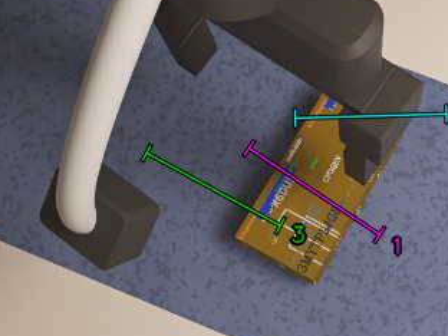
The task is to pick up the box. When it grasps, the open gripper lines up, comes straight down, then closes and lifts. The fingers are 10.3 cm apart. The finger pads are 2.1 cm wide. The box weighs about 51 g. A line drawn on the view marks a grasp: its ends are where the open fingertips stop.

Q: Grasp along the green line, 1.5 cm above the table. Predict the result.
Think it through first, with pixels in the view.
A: Open fingertips: (146, 152) and (280, 225)
Way in: a finger hits the box at (283, 213).
Answer: A finger hits the box on the way in.
